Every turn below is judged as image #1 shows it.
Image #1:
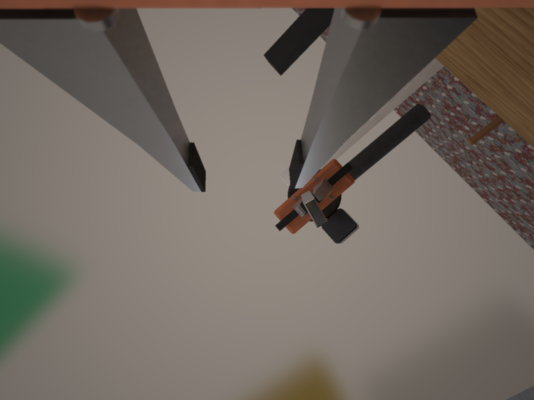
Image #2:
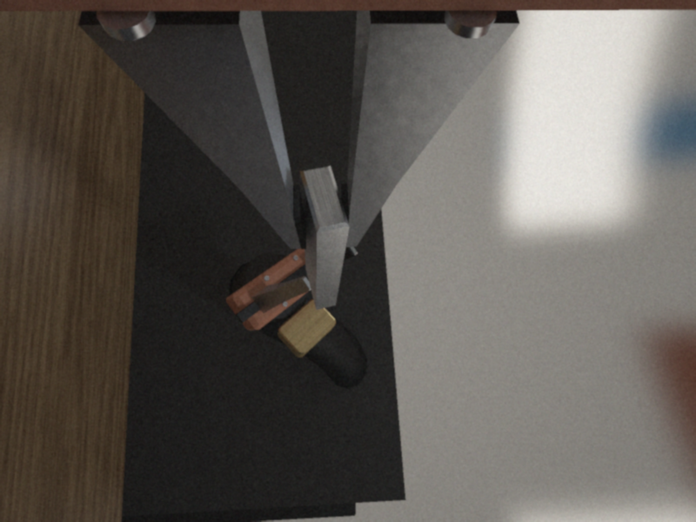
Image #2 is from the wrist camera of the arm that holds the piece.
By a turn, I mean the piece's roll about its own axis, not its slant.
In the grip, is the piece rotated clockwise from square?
yes
